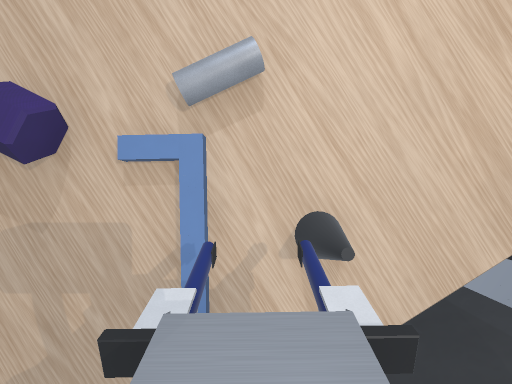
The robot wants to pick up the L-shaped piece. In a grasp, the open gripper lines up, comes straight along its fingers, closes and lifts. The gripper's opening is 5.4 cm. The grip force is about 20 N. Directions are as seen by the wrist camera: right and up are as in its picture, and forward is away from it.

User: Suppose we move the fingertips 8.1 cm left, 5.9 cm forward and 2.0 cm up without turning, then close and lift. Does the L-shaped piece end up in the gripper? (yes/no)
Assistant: no

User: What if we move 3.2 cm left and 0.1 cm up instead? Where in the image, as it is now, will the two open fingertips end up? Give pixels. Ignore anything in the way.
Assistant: [168, 247] and [249, 246]

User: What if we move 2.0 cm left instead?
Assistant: [185, 249] and [266, 247]

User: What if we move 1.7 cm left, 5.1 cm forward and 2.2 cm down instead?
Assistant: [205, 262] and [268, 261]

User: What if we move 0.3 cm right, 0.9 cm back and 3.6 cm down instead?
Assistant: [218, 308] and [303, 307]
